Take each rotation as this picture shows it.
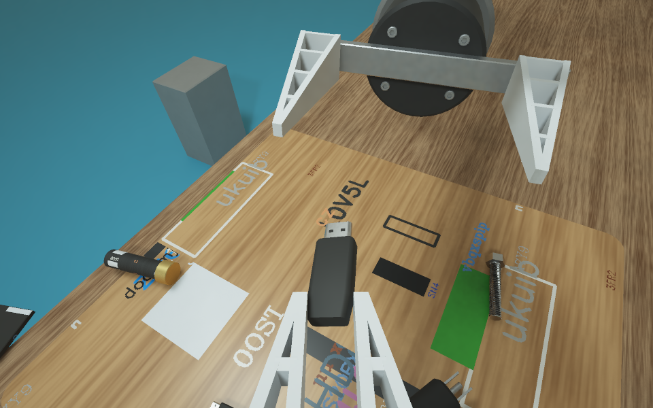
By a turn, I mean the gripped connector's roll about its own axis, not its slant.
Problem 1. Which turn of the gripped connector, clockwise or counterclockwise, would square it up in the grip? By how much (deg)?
16° clockwise
